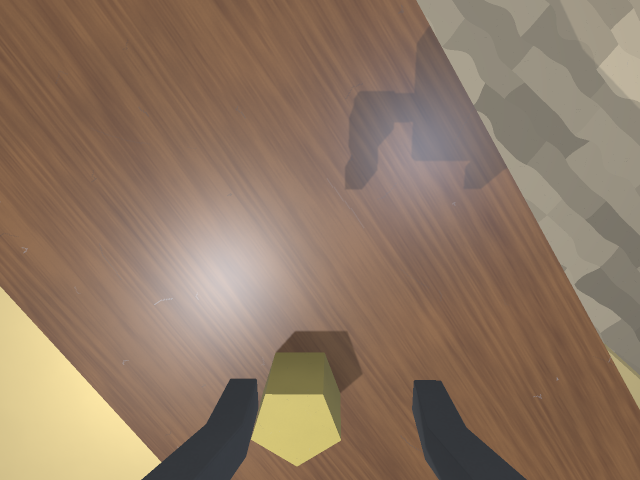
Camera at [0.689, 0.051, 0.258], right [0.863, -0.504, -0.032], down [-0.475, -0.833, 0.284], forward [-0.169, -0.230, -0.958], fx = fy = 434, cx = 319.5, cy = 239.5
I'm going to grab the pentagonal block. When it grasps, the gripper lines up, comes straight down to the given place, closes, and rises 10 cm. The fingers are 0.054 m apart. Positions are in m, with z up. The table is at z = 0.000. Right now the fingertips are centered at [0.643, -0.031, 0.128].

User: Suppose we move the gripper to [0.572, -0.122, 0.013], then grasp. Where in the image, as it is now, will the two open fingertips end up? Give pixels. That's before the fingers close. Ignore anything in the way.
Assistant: [270, 430] and [350, 431]

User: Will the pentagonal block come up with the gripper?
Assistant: No.

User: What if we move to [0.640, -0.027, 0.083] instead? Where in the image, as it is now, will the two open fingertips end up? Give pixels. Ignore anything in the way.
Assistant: [263, 325] and [384, 326]

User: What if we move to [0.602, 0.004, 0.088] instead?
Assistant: [150, 314] and [273, 314]

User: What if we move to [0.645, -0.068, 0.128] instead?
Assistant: [316, 466] and [463, 468]

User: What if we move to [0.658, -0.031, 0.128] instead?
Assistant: [296, 374] and [454, 376]
